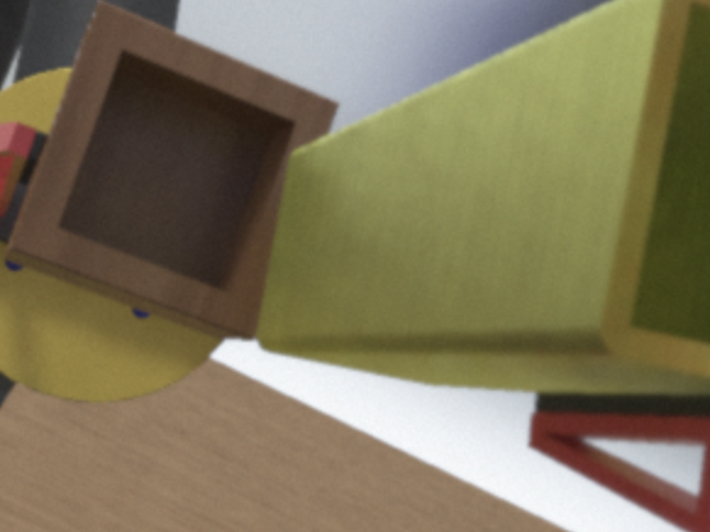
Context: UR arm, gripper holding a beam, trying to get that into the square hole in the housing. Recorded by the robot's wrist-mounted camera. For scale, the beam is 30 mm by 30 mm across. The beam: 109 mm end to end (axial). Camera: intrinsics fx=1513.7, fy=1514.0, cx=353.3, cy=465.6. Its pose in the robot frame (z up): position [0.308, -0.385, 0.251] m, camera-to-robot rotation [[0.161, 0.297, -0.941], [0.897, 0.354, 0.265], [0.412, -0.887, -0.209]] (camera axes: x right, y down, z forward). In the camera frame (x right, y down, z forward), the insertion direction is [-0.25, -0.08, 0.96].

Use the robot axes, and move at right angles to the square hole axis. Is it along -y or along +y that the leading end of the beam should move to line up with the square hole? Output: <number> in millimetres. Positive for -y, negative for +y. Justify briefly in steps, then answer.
Move right ≈ -23.7 mm, along [-0.09, 0.93, 0.37]
Move down in the image ≈ -16.4 mm, along [0.21, 0.38, -0.90]
y: -23.7 × 0.93 + -16.4 × 0.38 = -28.3 mm
Answer: 28.3

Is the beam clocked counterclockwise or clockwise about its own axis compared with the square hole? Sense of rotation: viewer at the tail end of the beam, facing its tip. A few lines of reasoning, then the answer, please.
Across its tip, its midline runs from (350, 370) to (388, 169)
Matched to the square hole, that would run from (335, 365) to (402, 174)
So it's rolled about 9° counterclockwise
Answer: Counterclockwise

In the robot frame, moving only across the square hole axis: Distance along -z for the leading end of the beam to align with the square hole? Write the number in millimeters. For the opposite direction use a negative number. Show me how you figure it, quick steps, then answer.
Move right ≈ -23.7 mm, along [-0.09, 0.93, 0.37]
Move down in the image ≈ -16.4 mm, along [0.21, 0.38, -0.90]
z: -23.7 × 0.37 + -16.4 × -0.9 = 6.0 mm
Answer: -6.0

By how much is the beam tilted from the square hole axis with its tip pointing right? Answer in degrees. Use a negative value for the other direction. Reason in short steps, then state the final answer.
Tip at (369, 269)
50 mm back along its center line: (503, 248)
If it were straight, that would be at (483, 251)
The difference has a component of 20.8 px right
At about 8.17 px/mm, that's 20.8 / 8.17 = 2.5 mm
Its tail end leans asin(2.5 / 50) = 3° that way, so its tip points left
Answer: -3

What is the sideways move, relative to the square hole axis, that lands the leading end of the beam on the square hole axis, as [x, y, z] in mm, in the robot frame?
[-1.5, -28.1, 6.1]

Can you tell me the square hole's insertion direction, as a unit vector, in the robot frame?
[-0.97, 0.00, -0.23]

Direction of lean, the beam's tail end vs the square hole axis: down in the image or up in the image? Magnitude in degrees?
Up, 1°

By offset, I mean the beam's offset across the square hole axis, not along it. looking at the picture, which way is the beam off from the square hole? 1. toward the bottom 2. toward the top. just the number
1

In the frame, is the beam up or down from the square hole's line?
It's down from the line in the frame.

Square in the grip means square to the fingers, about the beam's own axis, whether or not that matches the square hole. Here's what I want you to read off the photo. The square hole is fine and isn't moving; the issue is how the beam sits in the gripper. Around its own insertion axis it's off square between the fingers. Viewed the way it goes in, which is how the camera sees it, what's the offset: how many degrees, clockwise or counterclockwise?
3 degrees clockwise

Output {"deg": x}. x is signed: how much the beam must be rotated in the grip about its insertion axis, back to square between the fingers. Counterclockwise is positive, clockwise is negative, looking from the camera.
{"deg": 3}

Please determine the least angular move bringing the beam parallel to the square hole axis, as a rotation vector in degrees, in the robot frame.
[1, 2, -2]
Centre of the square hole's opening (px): (178, 173)
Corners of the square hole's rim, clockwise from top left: (121, 48), (296, 122), (234, 295), (57, 227)
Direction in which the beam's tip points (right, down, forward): [-0.30, -0.07, 0.95]
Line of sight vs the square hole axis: 10°

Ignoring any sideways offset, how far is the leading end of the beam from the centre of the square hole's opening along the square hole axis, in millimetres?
Hard to tell from nearly end-on: roughly 17 to 43 mm. A side view would help.
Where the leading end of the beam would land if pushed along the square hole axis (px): (321, 277)
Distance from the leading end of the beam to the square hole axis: 28.8 mm
